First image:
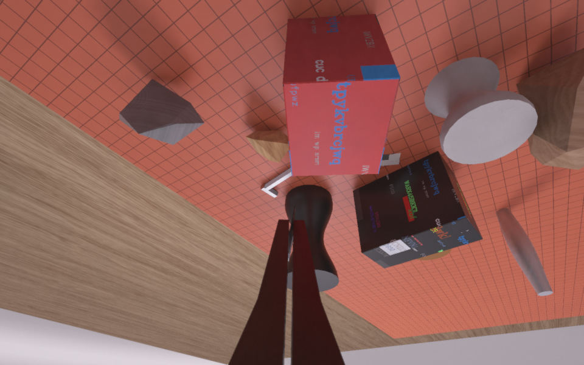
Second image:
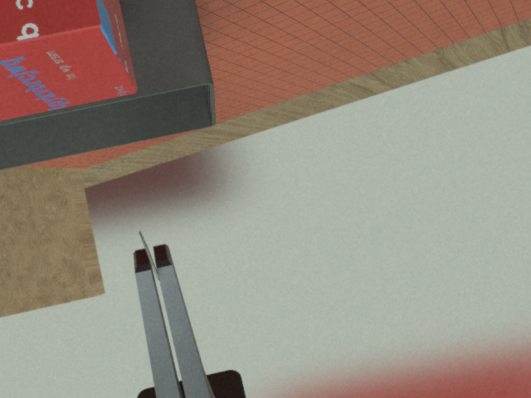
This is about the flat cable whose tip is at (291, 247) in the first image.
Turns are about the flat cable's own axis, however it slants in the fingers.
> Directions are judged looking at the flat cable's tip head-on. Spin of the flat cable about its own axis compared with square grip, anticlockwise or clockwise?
anticlockwise

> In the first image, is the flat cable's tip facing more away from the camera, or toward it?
away
